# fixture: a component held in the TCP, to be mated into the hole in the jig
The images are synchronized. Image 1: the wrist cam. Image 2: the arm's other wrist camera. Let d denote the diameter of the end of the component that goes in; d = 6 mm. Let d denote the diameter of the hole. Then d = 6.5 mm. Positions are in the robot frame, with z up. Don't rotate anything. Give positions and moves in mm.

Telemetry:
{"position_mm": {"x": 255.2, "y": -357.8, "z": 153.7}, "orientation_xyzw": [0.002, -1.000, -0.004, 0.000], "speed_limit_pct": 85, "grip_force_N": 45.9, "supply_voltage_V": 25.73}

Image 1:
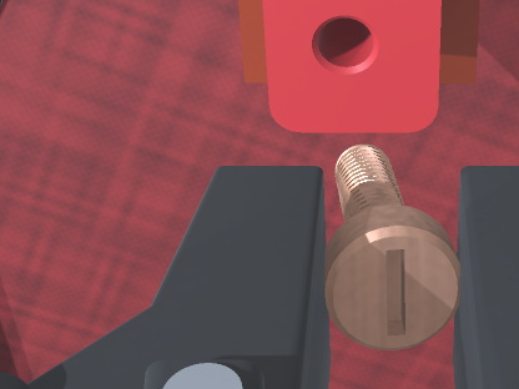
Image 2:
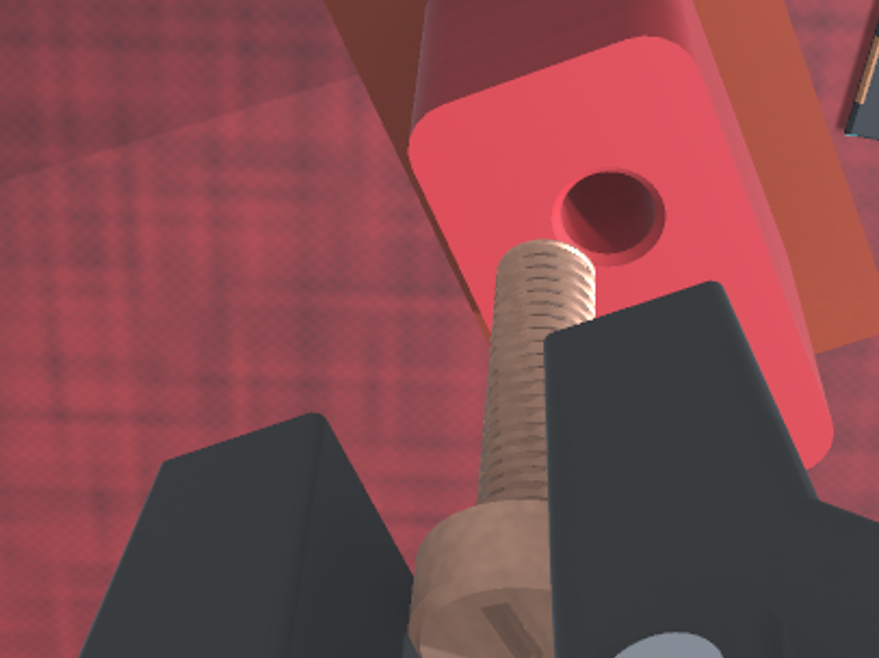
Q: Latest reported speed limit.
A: 85%
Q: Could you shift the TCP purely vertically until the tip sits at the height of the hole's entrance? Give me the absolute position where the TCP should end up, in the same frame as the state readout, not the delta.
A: {"x": 255.2, "y": -357.8, "z": 138.2}
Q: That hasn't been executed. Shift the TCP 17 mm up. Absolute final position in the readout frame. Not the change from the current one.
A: {"x": 255.2, "y": -357.8, "z": 170.7}
